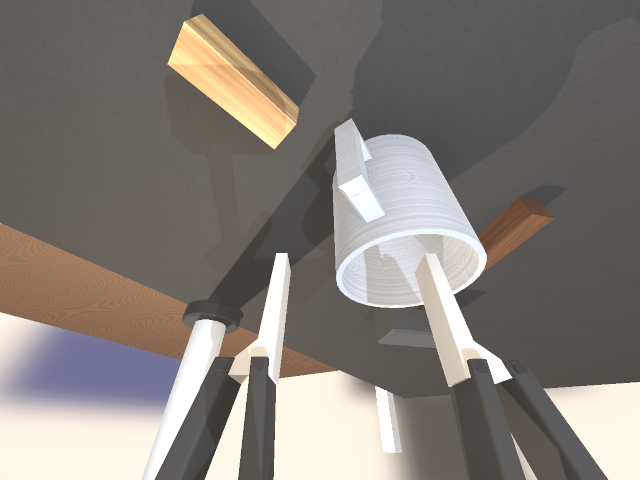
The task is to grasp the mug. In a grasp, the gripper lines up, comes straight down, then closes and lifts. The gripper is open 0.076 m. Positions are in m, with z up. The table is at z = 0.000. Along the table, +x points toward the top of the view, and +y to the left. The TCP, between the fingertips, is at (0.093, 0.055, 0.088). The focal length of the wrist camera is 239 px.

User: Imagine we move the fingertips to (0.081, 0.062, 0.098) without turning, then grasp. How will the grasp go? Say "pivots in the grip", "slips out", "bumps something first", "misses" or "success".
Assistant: misses

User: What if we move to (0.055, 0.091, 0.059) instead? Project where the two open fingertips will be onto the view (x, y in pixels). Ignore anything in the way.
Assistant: (251, 259) and (348, 260)

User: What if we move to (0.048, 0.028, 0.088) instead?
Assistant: (331, 298) and (437, 299)
